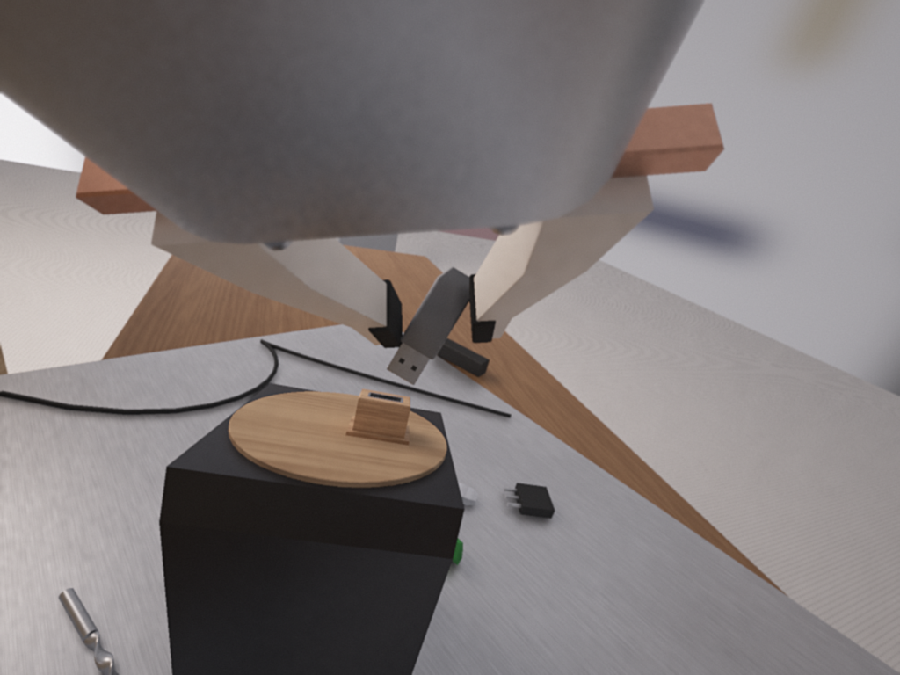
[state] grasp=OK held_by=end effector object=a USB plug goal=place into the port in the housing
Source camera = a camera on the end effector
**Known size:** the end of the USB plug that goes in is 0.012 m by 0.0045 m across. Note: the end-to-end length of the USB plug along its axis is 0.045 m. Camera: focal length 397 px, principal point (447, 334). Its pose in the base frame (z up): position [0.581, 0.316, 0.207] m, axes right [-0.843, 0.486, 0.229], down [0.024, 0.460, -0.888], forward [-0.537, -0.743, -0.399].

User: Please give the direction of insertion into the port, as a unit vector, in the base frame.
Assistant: [0.13, 0.25, -0.96]
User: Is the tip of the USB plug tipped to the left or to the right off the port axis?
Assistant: left
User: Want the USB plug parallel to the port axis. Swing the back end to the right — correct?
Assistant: no
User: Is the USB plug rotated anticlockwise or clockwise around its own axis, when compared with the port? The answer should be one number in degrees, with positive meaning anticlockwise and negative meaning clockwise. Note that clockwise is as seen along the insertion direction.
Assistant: -5.4
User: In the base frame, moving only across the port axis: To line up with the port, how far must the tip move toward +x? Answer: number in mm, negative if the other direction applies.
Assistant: +0.3
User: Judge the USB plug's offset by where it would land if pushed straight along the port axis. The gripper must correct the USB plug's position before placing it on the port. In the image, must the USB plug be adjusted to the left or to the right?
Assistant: To the left
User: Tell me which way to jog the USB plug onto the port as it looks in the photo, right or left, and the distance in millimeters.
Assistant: Left, 4.0 millimeters
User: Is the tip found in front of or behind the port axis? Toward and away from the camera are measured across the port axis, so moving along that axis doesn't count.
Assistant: in front
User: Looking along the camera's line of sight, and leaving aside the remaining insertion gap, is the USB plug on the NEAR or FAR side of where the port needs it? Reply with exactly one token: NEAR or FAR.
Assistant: NEAR
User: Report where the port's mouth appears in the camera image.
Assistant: (385, 397)
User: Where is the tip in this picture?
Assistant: (400, 376)
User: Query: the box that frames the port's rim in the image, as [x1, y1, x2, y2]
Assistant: [369, 392, 401, 401]
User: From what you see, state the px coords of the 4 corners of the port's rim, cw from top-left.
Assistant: (370, 392), (401, 398), (401, 401), (369, 396)
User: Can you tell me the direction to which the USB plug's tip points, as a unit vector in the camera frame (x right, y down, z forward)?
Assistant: [-0.52, 0.85, 0.06]
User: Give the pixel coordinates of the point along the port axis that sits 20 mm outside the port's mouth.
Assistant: (395, 348)
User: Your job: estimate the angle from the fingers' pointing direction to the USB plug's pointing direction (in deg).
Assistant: 75.0°
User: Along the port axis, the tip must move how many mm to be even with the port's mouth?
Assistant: 11.3 mm
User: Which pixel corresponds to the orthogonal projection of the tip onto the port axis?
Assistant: (391, 370)
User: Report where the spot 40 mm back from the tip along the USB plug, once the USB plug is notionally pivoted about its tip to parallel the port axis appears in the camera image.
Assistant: (422, 271)
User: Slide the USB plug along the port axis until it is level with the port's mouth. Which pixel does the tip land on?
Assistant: (394, 404)
